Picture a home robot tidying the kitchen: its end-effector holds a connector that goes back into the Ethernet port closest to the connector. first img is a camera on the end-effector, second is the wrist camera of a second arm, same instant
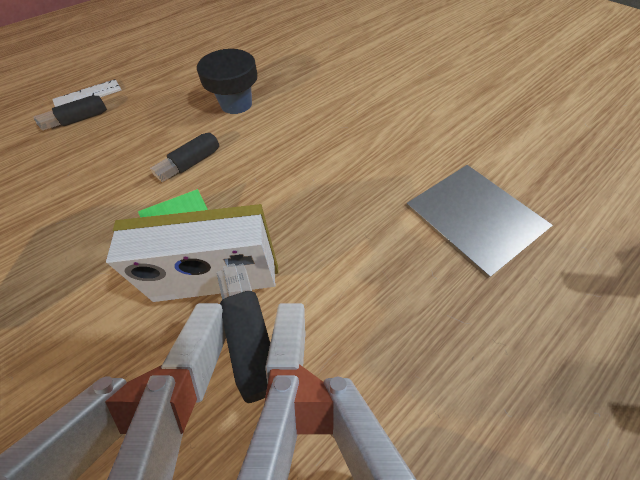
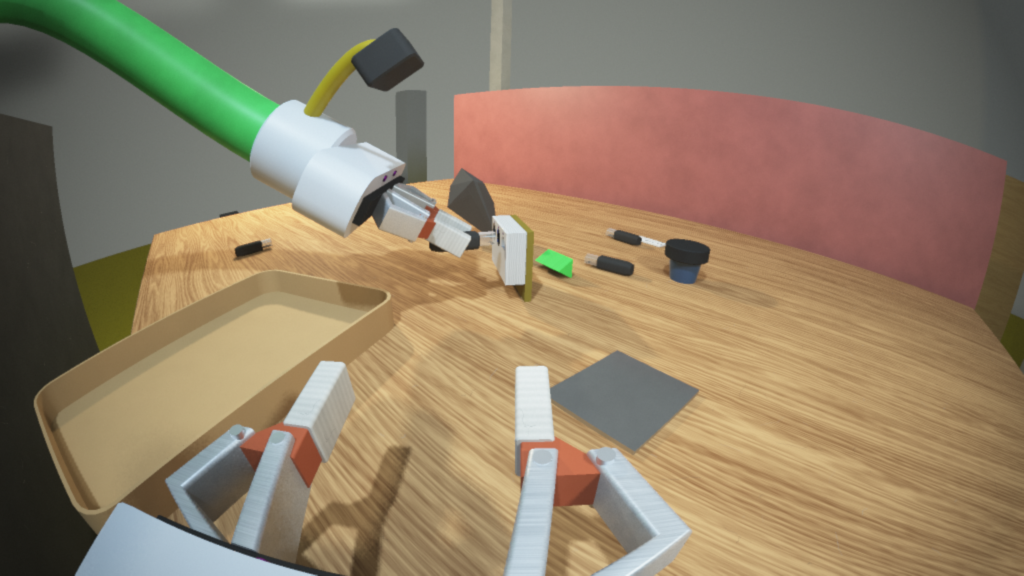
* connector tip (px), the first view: (231, 271)
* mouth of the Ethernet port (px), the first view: (239, 261)
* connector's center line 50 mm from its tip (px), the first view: (260, 387)
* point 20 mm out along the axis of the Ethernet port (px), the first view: (238, 302)
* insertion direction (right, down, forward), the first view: [-0.13, -0.83, 0.55]
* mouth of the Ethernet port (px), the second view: (503, 243)
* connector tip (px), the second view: (494, 238)
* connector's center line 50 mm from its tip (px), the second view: (433, 243)
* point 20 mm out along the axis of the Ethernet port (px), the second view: (478, 244)
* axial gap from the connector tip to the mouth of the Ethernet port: 6.7 mm
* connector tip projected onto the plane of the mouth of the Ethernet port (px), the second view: (502, 238)
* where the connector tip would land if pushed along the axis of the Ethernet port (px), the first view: (232, 257)

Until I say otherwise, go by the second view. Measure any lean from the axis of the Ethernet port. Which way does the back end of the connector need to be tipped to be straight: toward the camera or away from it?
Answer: The back end needs to be tipped away from the camera.

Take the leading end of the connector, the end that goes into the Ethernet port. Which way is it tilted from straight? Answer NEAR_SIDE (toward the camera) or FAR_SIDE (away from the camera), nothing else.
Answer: FAR_SIDE

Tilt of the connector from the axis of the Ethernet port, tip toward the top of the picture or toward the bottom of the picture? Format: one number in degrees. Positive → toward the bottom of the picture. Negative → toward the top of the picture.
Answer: -2

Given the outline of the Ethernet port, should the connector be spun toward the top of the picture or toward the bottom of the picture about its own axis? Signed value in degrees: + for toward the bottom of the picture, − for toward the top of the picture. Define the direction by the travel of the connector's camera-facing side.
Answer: 0
